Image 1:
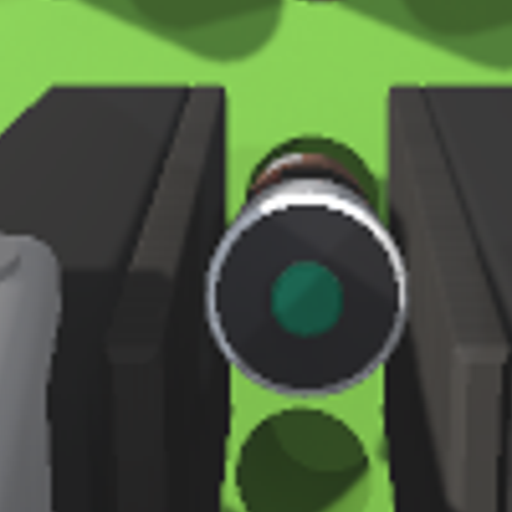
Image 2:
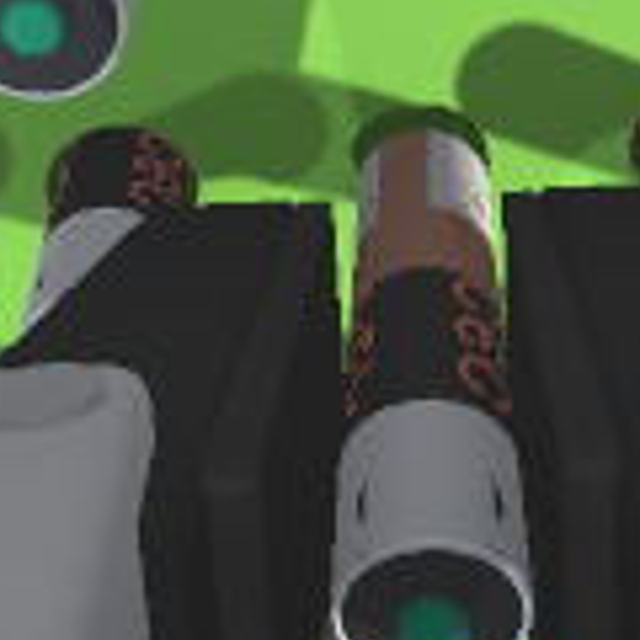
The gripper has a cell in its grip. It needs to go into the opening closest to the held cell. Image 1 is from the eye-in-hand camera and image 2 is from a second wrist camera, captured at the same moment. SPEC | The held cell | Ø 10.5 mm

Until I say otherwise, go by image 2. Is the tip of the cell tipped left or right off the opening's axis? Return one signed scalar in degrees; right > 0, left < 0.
7
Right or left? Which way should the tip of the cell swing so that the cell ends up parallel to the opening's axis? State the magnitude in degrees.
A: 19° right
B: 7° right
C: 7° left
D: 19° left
C
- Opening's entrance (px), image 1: [311, 203]
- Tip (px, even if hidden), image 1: [307, 212]
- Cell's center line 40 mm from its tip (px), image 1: [307, 284]
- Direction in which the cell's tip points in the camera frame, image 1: [0.00, 0.04, 1.00]
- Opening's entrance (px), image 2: [417, 167]
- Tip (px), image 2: [422, 183]
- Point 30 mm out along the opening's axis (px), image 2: [476, 398]
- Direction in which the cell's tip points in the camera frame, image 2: [-0.01, -0.49, 0.87]
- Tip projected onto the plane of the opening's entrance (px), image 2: [417, 163]
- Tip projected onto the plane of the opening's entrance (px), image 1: [311, 208]
